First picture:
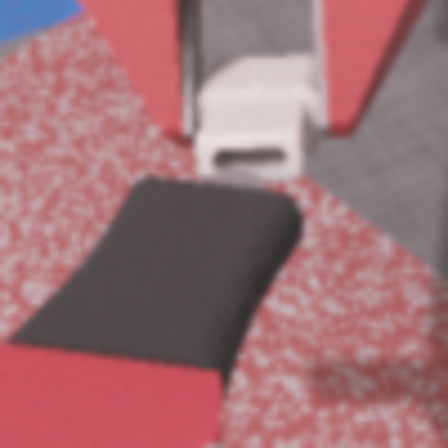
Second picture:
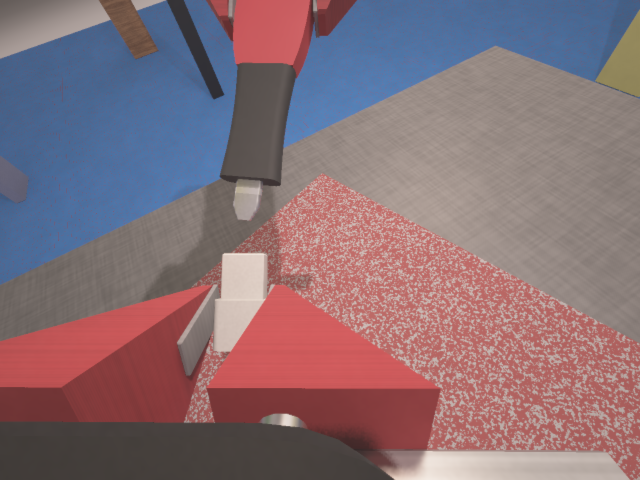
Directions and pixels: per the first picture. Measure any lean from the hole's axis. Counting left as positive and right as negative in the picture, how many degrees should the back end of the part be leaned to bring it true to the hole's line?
-7.0°

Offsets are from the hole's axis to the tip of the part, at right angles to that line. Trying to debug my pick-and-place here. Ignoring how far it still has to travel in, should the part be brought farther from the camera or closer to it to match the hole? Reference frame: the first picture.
Farther

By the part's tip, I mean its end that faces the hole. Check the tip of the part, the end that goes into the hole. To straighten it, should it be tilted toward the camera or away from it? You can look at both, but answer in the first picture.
Away from it

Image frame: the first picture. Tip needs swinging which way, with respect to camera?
Away from the camera.

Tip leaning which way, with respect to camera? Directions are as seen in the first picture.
Toward the camera.

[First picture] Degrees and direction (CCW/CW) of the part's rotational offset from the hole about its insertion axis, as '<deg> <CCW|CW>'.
7.2 CW
